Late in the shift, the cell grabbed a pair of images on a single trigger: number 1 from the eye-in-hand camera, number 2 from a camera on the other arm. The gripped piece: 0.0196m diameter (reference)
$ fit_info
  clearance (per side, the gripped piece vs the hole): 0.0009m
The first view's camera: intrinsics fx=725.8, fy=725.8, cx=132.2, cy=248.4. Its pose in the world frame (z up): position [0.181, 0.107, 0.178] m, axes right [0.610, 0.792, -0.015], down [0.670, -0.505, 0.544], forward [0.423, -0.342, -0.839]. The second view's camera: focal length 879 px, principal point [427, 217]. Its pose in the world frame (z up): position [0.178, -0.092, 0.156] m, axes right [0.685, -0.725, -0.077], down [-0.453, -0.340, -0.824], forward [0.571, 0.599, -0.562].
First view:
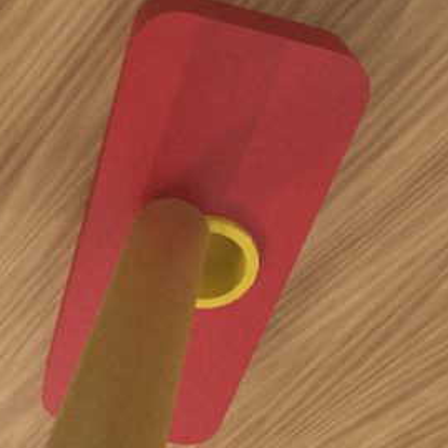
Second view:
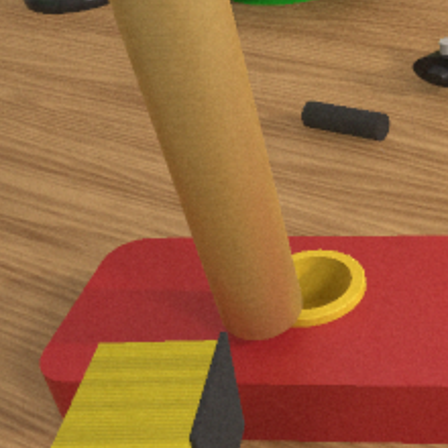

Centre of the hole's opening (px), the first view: [205, 266]
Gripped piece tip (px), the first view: [171, 232]
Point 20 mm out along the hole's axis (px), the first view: [211, 314]
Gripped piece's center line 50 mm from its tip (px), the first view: [131, 363]
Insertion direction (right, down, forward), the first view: [0.02, -0.54, 0.84]
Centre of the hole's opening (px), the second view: [309, 282]
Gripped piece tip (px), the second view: [262, 307]
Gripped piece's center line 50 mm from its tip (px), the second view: [214, 147]
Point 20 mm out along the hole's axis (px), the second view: [296, 216]
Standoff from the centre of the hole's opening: 2 mm
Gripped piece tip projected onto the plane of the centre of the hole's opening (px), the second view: [263, 313]
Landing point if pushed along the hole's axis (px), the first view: [170, 228]
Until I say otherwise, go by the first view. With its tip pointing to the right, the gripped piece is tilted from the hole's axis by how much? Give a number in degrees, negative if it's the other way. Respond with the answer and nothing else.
10
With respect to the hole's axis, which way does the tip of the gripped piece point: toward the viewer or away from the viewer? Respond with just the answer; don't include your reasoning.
Away
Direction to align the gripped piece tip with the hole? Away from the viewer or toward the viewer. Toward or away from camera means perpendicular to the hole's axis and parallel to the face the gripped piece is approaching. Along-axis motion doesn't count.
Away
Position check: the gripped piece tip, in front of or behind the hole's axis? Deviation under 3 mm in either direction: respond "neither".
In front
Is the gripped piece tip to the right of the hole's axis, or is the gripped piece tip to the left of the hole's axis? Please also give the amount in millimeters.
Left, 8 mm
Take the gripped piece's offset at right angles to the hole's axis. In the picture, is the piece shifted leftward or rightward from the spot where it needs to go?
It's shifted leftward.
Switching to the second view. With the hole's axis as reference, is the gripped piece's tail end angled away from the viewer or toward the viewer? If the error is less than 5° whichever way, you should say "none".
Toward
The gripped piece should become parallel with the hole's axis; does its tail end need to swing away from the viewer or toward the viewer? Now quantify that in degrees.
Away, 10°
